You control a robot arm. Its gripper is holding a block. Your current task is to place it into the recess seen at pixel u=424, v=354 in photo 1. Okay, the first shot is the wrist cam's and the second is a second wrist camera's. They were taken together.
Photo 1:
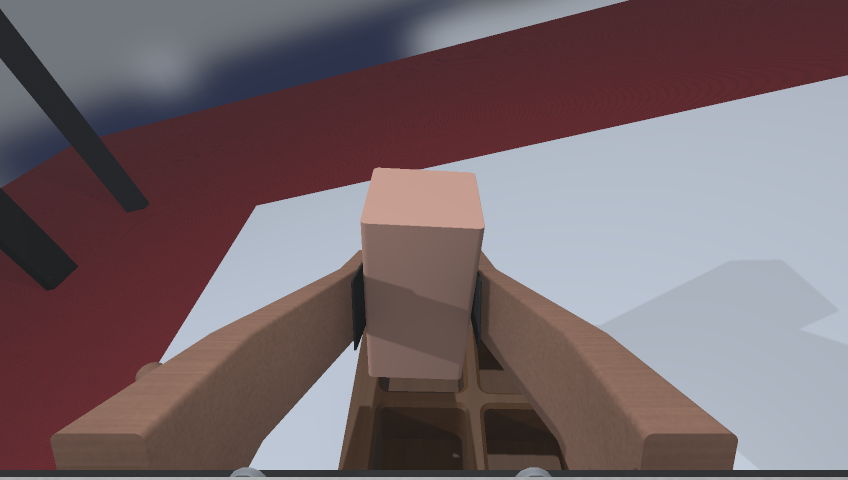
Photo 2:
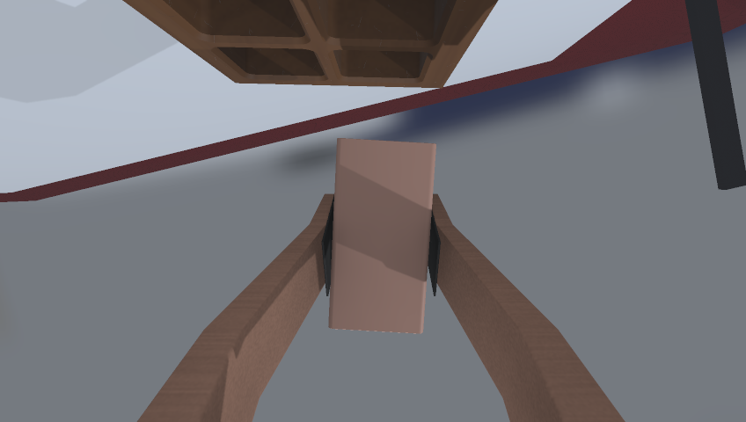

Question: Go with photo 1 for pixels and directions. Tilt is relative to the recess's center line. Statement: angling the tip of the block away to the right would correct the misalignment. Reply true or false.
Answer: true
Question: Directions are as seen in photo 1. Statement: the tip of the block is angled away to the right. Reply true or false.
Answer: false
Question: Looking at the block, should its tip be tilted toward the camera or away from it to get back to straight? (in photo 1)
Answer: away
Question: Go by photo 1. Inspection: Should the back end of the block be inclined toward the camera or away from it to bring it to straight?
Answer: The back end should be inclined 2° toward the camera.
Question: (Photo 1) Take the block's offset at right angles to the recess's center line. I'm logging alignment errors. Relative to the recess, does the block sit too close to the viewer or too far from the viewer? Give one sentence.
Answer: It sits too close to the viewer.
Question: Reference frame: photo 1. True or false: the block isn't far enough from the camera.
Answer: True
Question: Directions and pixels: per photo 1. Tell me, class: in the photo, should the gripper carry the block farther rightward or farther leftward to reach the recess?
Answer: It should carry it farther rightward.
